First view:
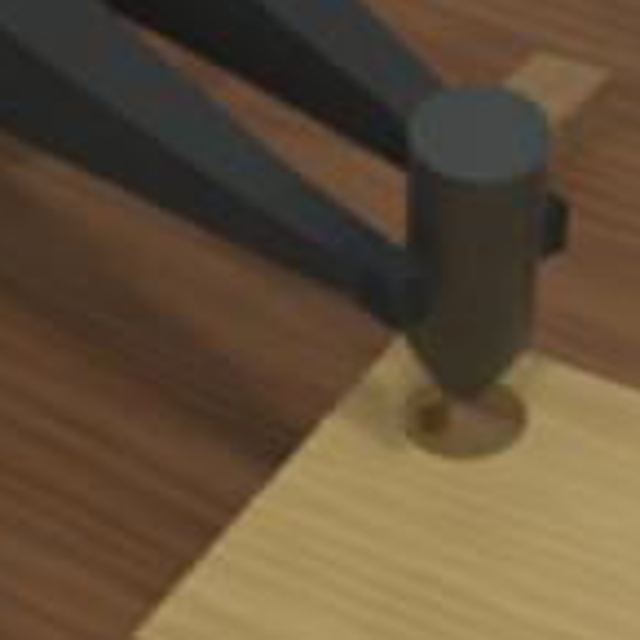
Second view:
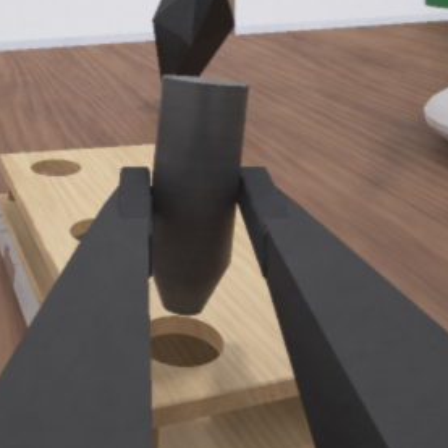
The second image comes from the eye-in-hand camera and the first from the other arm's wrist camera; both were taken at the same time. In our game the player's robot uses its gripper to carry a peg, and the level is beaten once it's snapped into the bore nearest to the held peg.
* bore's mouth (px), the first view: (464, 417)
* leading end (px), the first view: (463, 378)
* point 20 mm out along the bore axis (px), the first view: (463, 307)
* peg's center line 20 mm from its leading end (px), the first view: (470, 279)
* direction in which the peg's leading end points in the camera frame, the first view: [-0.01, 0.61, 0.79]
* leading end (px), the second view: (182, 307)
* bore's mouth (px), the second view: (180, 339)
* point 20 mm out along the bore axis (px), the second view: (185, 248)
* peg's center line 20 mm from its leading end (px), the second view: (192, 209)
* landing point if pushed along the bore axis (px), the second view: (180, 339)
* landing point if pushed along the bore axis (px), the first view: (464, 417)
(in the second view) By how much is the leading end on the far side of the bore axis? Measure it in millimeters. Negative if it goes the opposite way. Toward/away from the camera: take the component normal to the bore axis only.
0.0
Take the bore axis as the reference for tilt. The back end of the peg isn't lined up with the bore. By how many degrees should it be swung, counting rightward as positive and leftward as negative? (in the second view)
-2.2°
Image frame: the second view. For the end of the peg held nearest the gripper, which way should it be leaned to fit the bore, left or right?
left
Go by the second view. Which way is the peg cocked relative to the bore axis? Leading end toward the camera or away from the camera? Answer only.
toward
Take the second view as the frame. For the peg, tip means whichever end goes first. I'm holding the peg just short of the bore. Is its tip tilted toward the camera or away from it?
Toward the camera.
